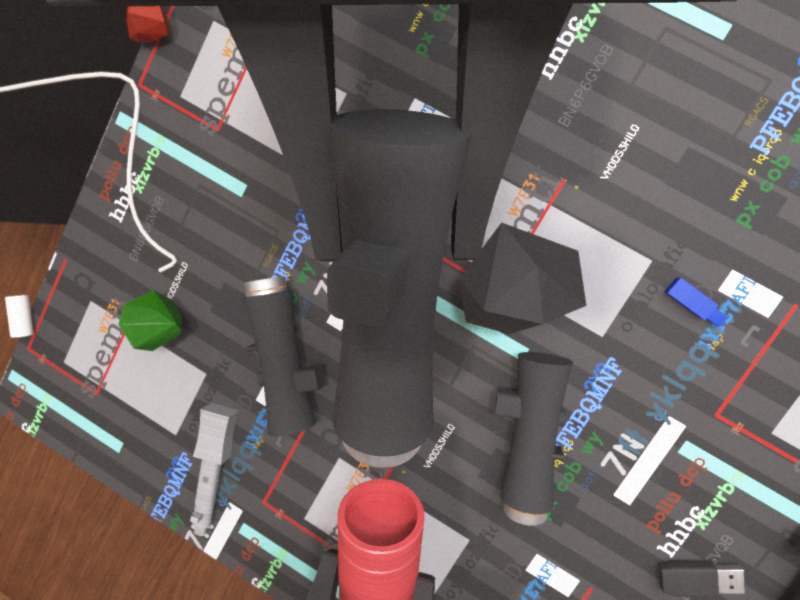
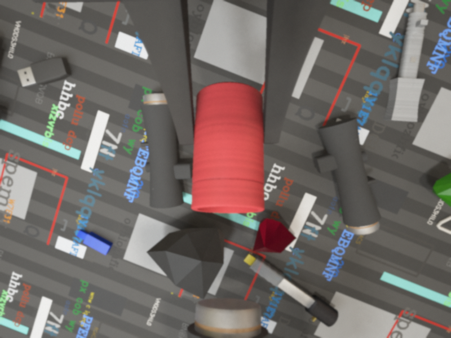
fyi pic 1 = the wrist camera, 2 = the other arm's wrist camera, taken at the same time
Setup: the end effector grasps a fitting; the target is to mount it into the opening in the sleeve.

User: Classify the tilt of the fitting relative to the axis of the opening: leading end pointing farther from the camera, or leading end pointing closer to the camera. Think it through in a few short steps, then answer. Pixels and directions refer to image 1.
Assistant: Leading end at (382, 437)
50 mm back along its center line: (391, 269)
If it were straight, that would be at (389, 265)
The difference has a component of 3.5 px closer to the camera
At about 2.12 px/mm, that's 3.5 / 2.12 = 1.7 mm
Its tail end leans asin(1.7 / 50) = 2° that way, so its leading end points farther from the camera
=> Farther

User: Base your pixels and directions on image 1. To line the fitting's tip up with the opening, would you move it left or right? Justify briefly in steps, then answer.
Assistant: Leading end at (382, 437), opening at (381, 512)
Gap along the axis ≈ 30.0 mm
Pushed straight in, it lands at (378, 512)
Its miss has a component of 2.5 px left
Scale that way ≈ 3.44 px/mm
Offset = 2.5 / 3.44 = 0.7 mm
=> Right
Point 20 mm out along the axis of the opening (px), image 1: (383, 464)
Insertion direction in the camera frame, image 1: [-0.05, 0.86, 0.50]
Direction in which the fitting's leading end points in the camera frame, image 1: [-0.06, 0.85, 0.53]
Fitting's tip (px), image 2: (228, 303)
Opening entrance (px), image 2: (227, 210)
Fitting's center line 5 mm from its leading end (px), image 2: (228, 320)
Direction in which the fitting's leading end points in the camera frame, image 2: [0.04, -0.96, 0.26]
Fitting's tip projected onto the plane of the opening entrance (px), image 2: (229, 210)

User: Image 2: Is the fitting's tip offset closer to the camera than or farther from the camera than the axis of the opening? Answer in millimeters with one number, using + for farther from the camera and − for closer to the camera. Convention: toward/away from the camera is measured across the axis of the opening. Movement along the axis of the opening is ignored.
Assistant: -0.1
